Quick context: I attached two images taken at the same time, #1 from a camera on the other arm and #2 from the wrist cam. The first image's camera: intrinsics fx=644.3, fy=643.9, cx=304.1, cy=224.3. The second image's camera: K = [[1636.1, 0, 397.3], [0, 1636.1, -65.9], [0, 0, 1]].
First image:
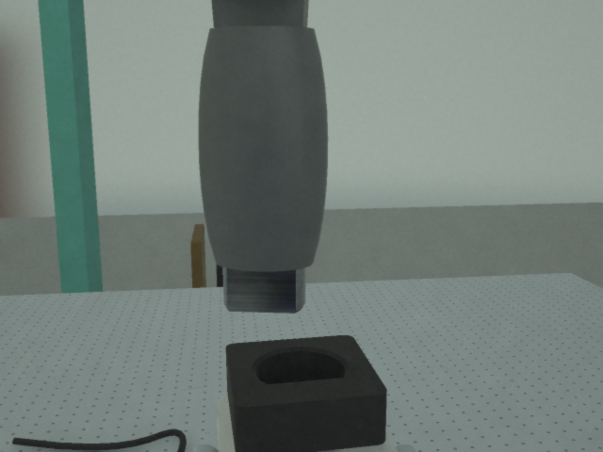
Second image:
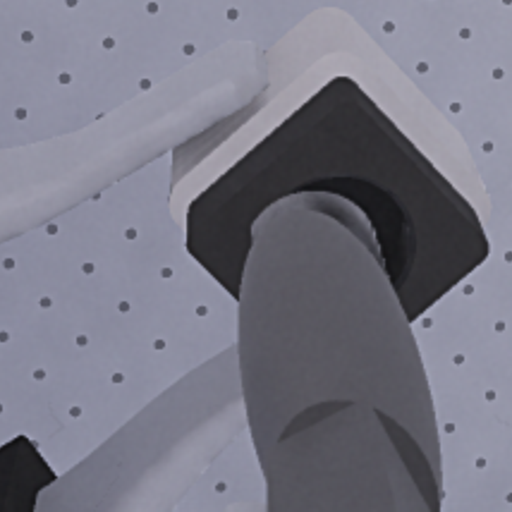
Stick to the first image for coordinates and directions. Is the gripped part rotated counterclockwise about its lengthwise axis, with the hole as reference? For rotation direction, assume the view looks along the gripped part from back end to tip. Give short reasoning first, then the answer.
Across its tip, its midline runs from [226, 303] to [303, 306]
Matched to the hole, that would run from [226, 307] to [302, 302]
So it's rolled about 15° clockwise
Final answer: no
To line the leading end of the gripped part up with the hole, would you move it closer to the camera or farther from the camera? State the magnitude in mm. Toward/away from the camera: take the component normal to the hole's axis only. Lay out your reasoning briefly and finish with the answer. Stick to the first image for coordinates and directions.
The first image: tip at [264, 305], hole at [300, 366]
The second image: tip at [310, 252], hole at [339, 246]
Let g be the gap along the axis, d the offset away from the first image's camera, and s the offset to the right in the first image
s ≈ -4.3 mm
In the first image it looks 7.3 mm out along the axis: 0.9 g + 0.43 d + 0.01 s = 7.3
In the second image it looks -2.1 mm across the axis (right is positive): 0.92 d + 0.4 s = -2.1
Solving: g = 8.4 mm, d = -0.4 mm
Final answer: farther, 0.4 mm
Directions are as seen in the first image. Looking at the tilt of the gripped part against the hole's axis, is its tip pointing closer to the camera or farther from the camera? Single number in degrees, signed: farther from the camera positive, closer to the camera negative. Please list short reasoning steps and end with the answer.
If it were straight, the gripped part would be seen about 70° from end-on
It's seen about 71° from end-on
Its back end leans 71 - 70 = 1° farther from the camera, so its tip points closer to the camera
Final answer: -1
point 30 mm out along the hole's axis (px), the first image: [298, 125]
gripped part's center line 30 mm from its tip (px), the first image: [262, 49]
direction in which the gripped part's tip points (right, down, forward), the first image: [0.00, 0.98, 0.21]
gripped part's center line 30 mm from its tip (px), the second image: [352, 471]
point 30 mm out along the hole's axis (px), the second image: [376, 446]
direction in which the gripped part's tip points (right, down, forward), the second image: [-0.13, -0.22, 0.97]
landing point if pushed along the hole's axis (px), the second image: [304, 208]
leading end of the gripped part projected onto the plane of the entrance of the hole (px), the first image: [266, 369]
